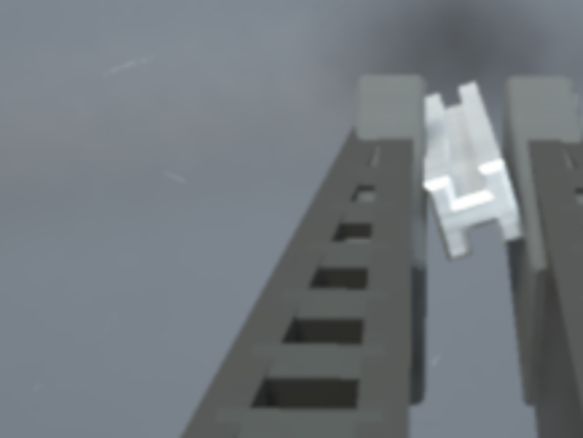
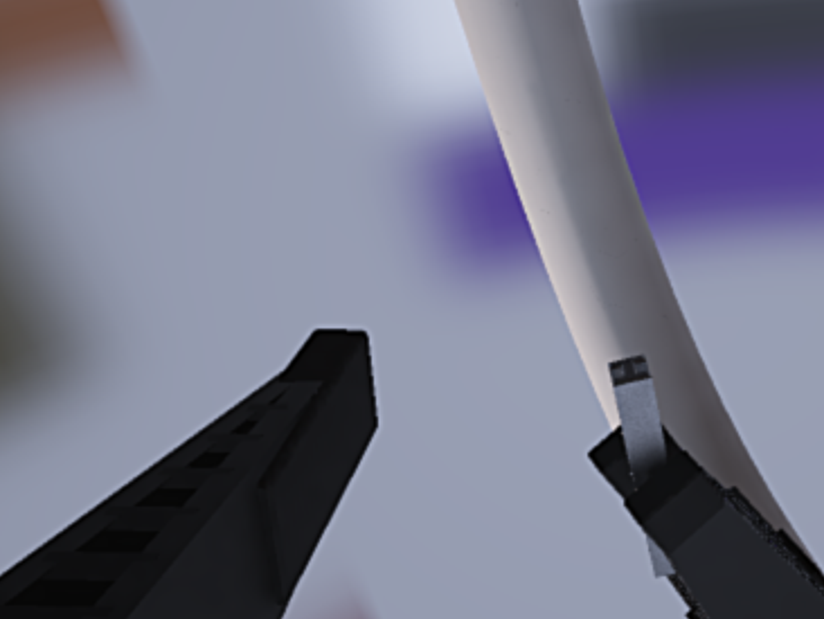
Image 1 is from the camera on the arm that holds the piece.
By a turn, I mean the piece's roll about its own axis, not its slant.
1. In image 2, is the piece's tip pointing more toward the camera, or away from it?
toward
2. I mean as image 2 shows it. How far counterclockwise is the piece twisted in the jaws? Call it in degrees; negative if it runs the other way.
-18
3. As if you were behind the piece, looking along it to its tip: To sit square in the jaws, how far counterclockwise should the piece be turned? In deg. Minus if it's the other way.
-18
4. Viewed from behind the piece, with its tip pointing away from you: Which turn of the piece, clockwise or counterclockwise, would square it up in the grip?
clockwise
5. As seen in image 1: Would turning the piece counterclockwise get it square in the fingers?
no
